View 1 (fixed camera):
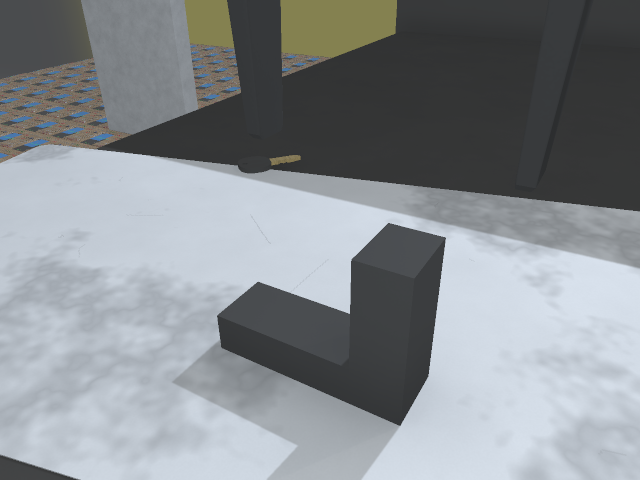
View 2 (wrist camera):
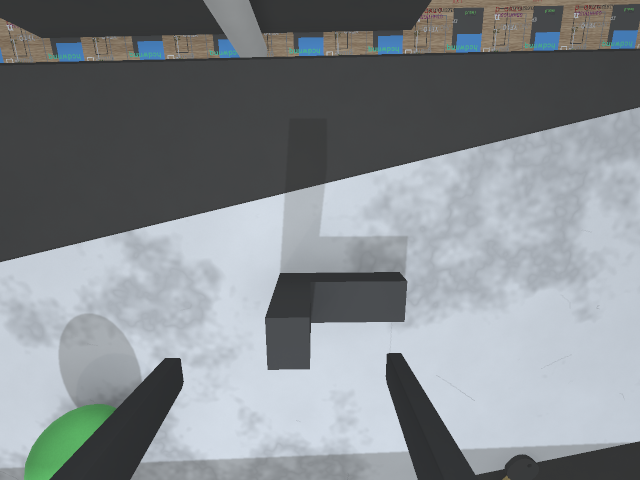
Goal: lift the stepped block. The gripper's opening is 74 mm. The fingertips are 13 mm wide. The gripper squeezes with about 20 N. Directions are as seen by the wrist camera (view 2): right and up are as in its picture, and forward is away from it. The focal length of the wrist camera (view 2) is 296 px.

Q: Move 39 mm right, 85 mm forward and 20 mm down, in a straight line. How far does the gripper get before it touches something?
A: About 57 mm

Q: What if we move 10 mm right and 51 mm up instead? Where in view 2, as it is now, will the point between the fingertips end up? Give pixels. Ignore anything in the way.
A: [313, 228]

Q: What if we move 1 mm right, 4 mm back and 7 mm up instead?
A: [286, 353]

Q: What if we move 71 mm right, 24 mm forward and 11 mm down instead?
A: [451, 369]

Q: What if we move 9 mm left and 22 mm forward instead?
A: [269, 346]

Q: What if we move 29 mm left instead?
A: [205, 368]

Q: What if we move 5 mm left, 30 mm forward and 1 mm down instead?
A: [281, 341]

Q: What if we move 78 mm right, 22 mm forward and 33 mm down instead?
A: [469, 420]

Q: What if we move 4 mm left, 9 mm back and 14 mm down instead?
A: [270, 420]
